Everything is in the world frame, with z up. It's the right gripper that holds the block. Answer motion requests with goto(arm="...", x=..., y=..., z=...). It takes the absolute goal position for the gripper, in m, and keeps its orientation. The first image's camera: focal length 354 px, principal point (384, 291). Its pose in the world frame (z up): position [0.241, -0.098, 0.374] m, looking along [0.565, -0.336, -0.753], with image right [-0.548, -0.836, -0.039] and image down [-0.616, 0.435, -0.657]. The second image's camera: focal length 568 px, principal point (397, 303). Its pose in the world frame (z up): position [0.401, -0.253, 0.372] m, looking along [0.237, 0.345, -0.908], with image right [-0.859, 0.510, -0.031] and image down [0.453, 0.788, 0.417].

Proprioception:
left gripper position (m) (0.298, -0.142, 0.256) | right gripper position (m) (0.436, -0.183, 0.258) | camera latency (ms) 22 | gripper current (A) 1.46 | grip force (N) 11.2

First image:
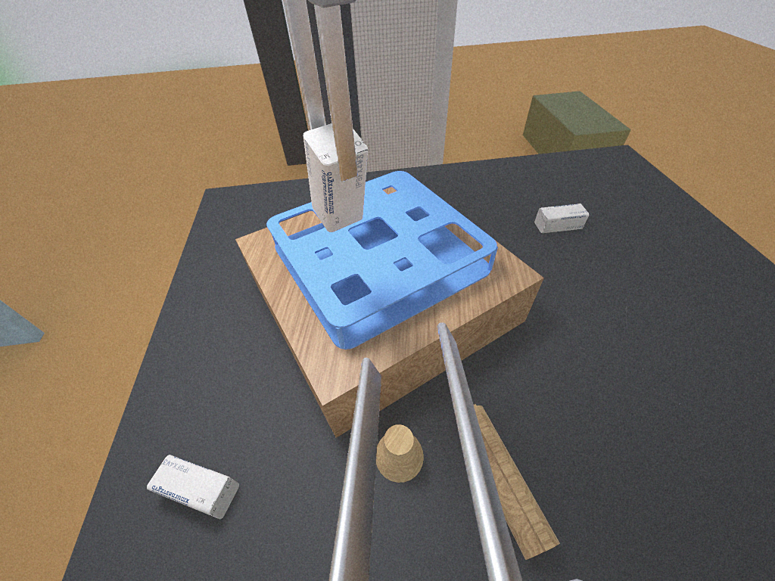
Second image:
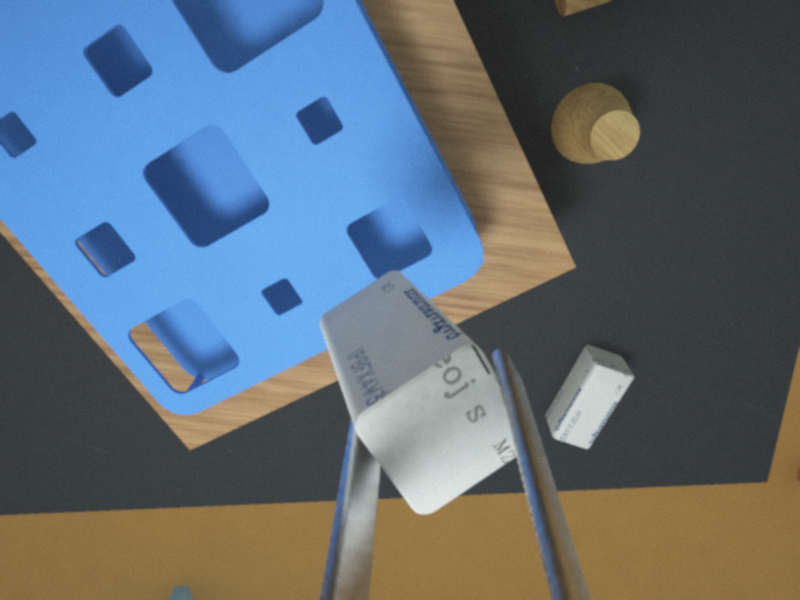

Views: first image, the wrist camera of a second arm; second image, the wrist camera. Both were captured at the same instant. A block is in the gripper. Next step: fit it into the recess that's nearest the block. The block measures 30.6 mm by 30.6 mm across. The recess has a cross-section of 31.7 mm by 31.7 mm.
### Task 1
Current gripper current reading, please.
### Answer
1.46 A
